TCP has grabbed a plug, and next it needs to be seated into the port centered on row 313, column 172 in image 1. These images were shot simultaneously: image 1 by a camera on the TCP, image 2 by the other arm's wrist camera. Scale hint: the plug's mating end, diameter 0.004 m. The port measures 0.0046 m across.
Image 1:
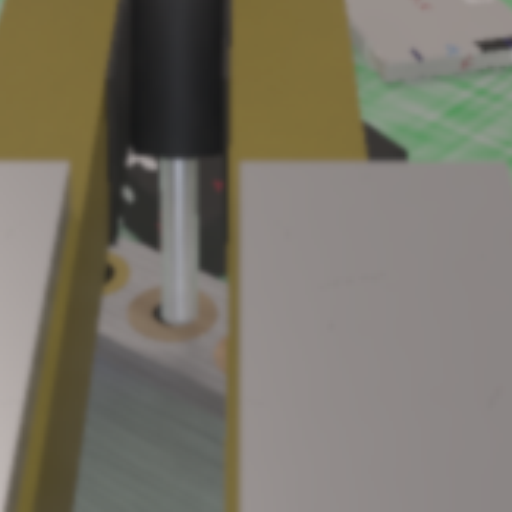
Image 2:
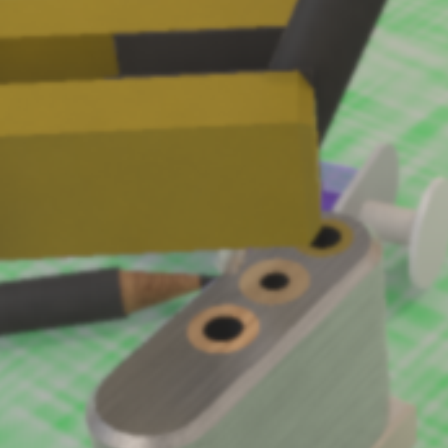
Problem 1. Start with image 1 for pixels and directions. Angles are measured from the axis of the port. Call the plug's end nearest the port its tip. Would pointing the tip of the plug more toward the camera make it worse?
Yes
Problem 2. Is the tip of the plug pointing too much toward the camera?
Yes
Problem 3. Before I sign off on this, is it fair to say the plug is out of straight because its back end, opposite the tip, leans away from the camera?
Yes
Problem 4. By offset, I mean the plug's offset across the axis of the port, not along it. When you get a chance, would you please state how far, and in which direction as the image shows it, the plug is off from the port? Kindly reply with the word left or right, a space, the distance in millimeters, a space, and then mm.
right 0.8 mm
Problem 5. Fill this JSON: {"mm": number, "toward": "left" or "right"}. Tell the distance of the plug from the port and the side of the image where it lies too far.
{"mm": 0.8, "toward": "right"}
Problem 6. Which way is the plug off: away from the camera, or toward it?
toward
